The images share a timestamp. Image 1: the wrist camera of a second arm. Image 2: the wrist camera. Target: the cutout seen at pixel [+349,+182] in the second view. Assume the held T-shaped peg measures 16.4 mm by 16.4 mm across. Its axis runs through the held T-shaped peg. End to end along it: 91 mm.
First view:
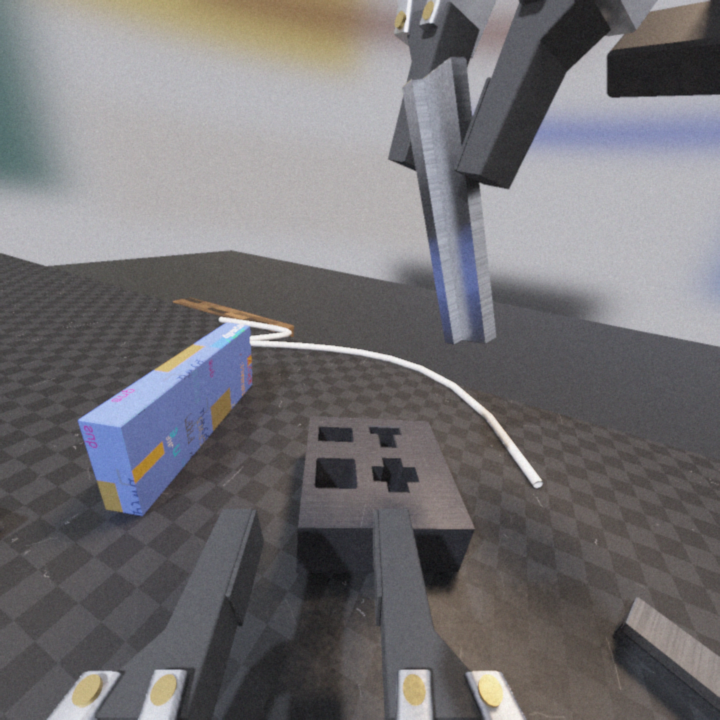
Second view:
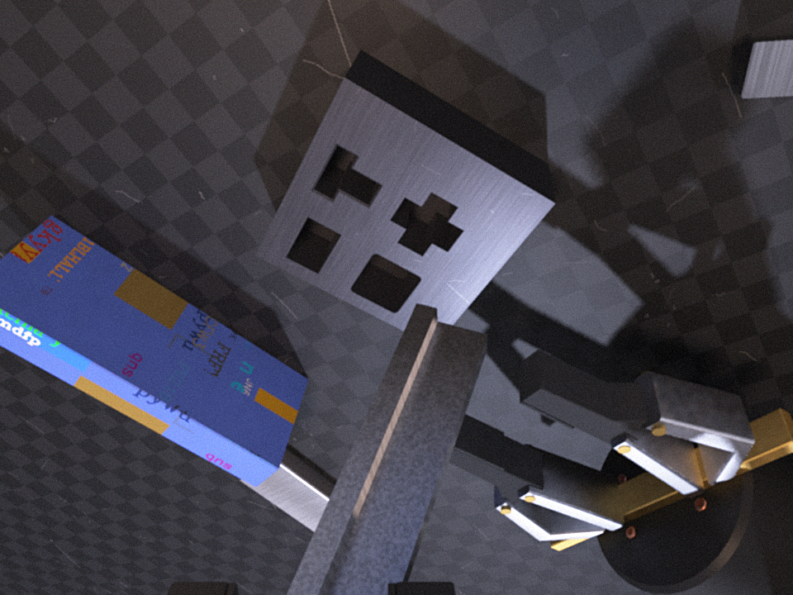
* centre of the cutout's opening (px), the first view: x=386, y=436
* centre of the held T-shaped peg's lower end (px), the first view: x=473, y=338
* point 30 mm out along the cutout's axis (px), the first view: x=394, y=393
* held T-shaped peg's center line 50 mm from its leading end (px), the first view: x=456, y=210
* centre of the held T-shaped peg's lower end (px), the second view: x=452, y=332
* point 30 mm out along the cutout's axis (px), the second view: x=331, y=228
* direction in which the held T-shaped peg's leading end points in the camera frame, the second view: [0.35, -0.75, 0.56]
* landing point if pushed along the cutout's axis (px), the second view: x=464, y=180
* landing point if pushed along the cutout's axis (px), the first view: x=435, y=477
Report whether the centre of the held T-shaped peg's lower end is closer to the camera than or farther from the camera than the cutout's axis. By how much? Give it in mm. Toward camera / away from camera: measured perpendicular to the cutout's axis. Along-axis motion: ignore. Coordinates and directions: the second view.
closer, 10.6 mm
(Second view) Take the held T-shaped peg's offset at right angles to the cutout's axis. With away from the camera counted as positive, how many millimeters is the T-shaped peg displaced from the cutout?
-10.6 mm
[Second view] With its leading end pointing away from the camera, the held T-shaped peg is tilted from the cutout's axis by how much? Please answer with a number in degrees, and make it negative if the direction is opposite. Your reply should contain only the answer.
-18
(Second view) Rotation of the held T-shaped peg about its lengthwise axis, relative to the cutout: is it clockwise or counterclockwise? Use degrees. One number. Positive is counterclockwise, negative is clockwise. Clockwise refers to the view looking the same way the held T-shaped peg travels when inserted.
30
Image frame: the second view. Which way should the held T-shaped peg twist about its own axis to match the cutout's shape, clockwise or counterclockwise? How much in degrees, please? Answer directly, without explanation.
clockwise, 30°
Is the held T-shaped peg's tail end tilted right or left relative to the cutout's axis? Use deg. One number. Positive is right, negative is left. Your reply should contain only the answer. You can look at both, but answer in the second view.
-11
